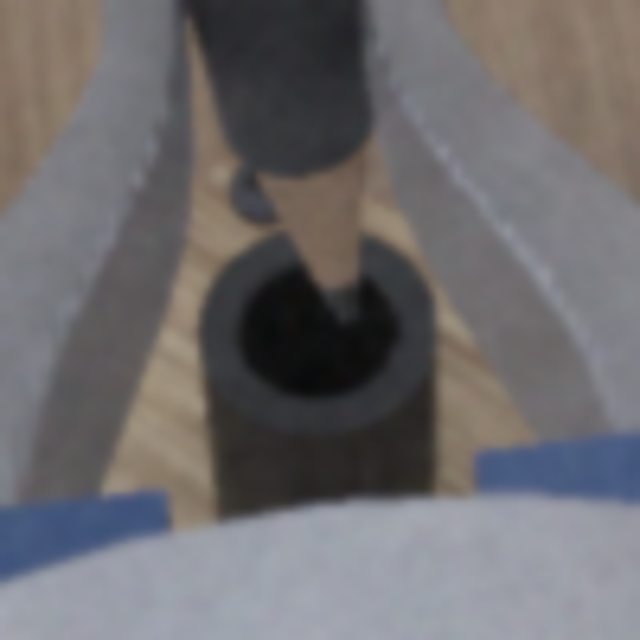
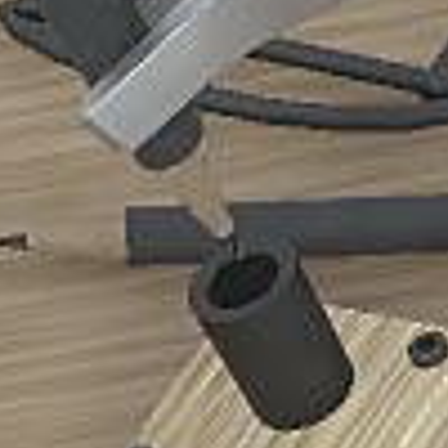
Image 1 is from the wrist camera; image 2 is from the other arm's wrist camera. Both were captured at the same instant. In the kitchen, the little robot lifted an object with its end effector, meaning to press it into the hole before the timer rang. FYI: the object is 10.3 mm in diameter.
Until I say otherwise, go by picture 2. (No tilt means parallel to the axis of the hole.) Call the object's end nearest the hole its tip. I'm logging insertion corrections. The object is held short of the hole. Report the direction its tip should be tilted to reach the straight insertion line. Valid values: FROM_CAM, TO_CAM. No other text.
TO_CAM
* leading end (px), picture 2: (239, 256)
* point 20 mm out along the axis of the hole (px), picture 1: (310, 156)
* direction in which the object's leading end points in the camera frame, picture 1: [0.12, 0.69, 0.71]
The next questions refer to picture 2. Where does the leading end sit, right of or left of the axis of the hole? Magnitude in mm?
1.3 mm right
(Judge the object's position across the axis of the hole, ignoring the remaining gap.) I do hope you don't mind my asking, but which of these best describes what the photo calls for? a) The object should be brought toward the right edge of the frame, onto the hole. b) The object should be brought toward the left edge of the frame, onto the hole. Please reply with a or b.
b
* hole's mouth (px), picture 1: (318, 325)
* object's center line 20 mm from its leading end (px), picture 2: (180, 159)
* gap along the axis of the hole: 2.3 mm
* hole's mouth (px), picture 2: (241, 278)
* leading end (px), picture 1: (346, 316)
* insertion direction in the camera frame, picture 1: [0.01, 0.70, 0.71]
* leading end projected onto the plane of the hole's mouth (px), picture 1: (347, 334)
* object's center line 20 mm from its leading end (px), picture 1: (307, 146)
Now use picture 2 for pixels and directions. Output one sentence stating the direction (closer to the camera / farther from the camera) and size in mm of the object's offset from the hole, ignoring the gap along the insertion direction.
The object is 1.8 mm farther from the camera.
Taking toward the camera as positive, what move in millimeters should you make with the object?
1.8 mm
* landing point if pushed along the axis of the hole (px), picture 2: (245, 267)
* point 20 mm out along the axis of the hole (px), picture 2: (182, 173)
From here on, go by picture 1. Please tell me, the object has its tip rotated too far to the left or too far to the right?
Too far to the right.
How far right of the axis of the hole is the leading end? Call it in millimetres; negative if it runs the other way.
2.1
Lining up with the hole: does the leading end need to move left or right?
left
